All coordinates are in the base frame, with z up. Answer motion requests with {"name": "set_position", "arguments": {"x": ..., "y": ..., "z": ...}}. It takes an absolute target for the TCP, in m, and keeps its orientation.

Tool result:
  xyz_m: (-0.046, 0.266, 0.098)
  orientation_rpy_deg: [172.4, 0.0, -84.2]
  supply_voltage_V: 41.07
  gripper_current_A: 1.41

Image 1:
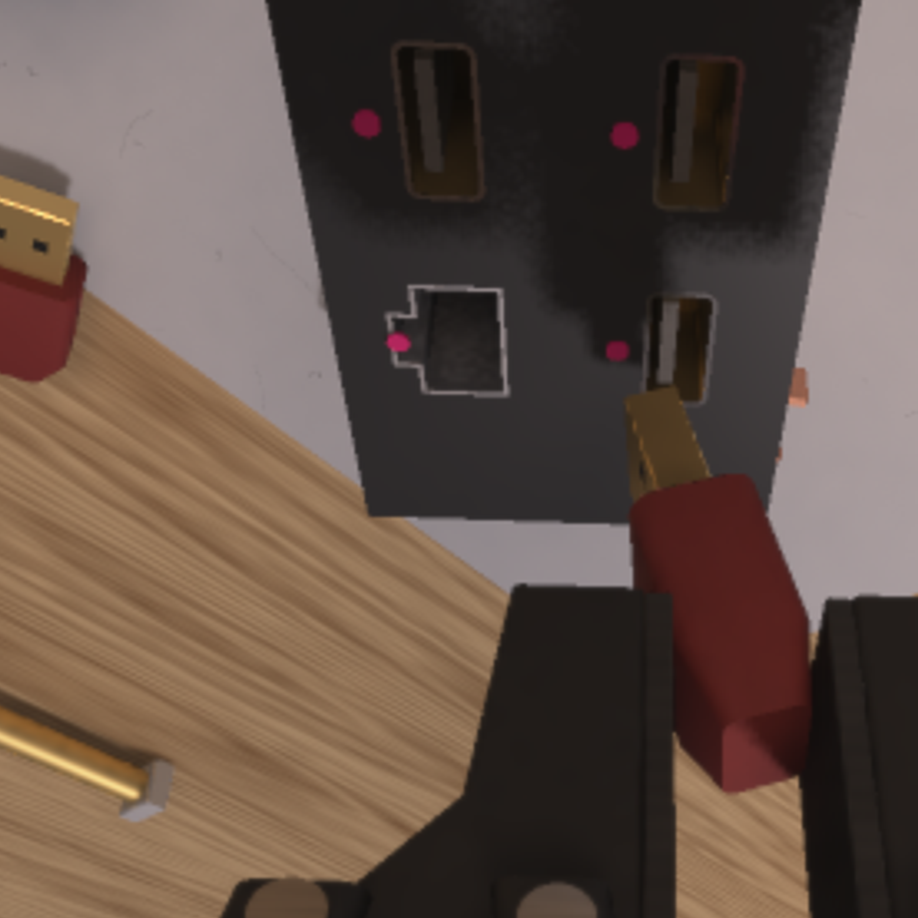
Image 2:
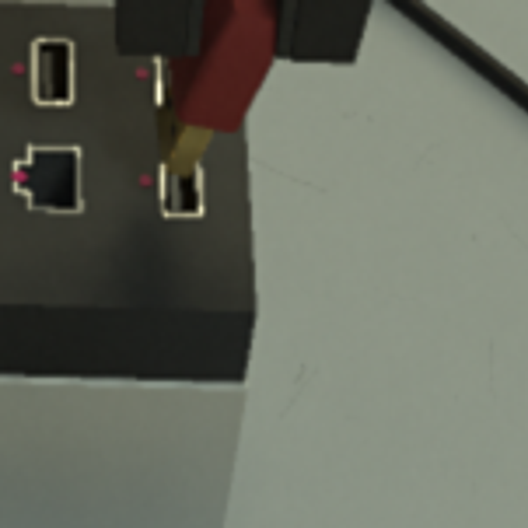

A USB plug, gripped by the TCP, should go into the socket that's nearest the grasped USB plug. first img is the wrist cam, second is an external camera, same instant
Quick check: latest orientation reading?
[172.4, 0.0, -84.2]
